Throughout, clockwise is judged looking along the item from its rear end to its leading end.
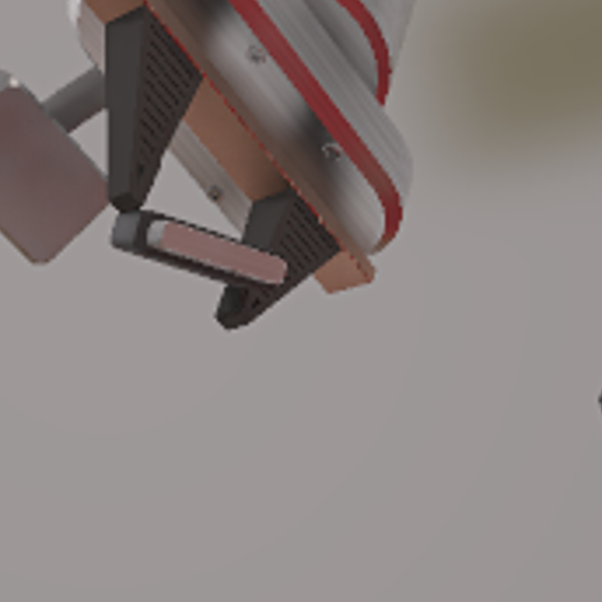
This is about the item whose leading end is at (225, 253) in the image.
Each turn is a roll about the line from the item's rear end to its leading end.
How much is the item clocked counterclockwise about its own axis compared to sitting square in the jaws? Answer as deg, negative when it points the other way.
-26
